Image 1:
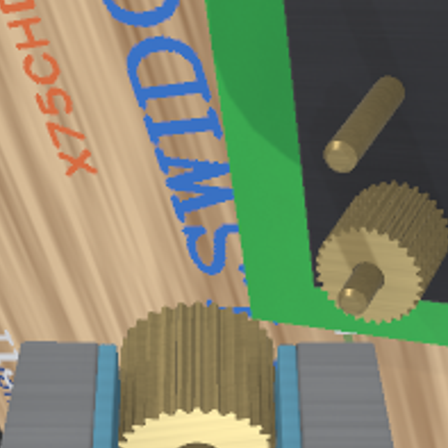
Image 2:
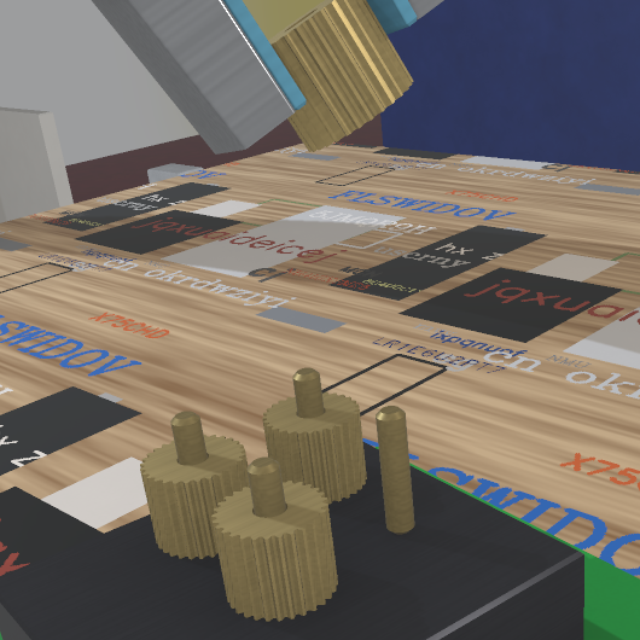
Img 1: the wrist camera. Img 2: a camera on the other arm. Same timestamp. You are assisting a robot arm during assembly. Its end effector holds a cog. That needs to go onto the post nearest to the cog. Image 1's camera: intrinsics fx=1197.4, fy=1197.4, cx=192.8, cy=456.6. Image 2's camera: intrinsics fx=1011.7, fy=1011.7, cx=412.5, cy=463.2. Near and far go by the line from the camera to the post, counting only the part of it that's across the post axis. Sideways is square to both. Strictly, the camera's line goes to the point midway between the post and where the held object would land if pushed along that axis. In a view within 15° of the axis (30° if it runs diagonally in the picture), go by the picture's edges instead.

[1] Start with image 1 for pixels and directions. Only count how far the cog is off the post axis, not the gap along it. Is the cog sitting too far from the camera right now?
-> Yes
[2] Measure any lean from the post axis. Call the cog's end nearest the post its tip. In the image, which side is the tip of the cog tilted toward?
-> Left
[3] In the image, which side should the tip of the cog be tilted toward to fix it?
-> Right
